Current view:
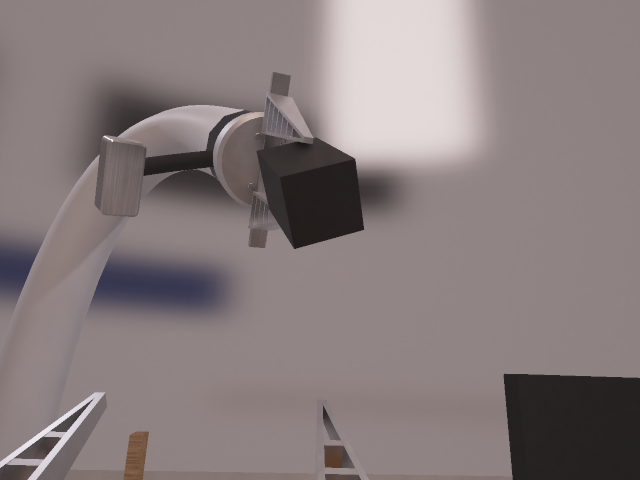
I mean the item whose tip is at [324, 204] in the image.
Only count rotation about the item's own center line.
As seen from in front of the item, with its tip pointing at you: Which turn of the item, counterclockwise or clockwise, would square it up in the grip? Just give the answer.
clockwise
